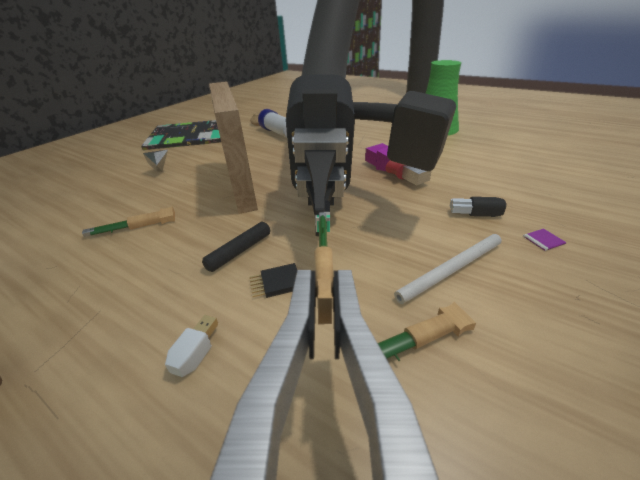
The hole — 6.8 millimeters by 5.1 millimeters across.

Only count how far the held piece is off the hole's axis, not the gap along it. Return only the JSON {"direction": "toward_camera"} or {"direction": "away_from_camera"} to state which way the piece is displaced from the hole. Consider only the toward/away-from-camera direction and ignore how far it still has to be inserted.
{"direction": "toward_camera"}

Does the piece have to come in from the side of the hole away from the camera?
No

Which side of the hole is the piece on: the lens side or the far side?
the lens side

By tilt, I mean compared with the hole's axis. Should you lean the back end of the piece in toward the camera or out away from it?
toward

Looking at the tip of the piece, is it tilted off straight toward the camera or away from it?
Toward
